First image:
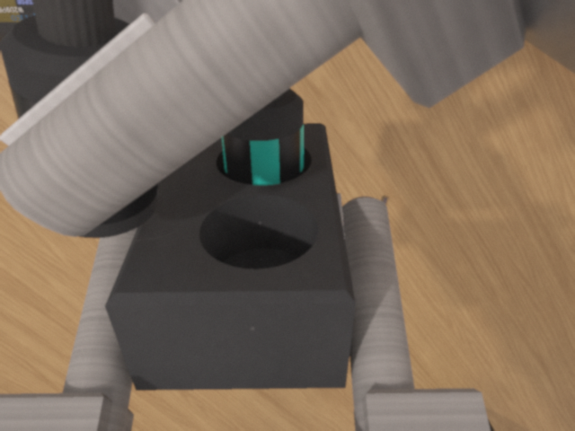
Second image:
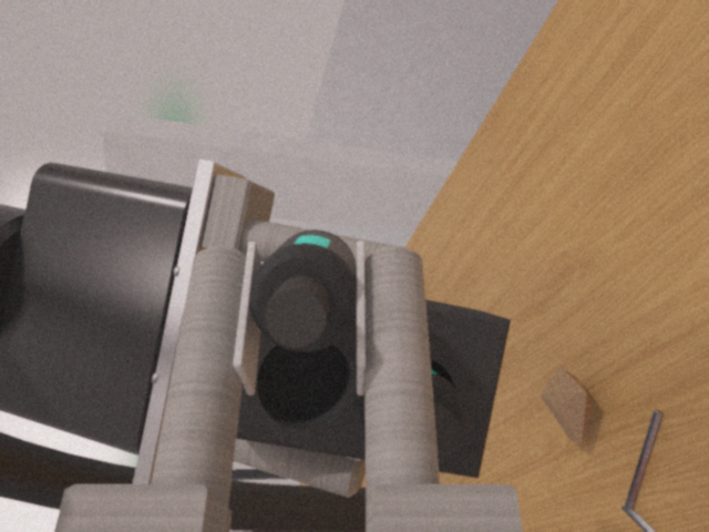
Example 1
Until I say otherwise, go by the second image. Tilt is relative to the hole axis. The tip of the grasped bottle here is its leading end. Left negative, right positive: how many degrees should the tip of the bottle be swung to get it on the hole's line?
-7°
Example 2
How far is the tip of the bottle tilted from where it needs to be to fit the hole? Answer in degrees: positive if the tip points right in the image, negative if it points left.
+7°
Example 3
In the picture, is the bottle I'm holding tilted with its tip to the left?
No
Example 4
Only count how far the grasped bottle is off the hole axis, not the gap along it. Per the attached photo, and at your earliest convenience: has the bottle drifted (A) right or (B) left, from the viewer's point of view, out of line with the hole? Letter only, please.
A
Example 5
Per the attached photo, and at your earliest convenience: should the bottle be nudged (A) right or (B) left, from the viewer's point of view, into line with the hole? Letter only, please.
B
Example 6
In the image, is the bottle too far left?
No
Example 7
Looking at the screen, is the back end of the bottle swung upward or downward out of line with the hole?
downward
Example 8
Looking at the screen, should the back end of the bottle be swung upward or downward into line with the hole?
upward
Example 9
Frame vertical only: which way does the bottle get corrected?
Toward the bottom
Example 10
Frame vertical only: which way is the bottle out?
Toward the top
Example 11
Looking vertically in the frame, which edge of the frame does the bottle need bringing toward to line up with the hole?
The bottom edge
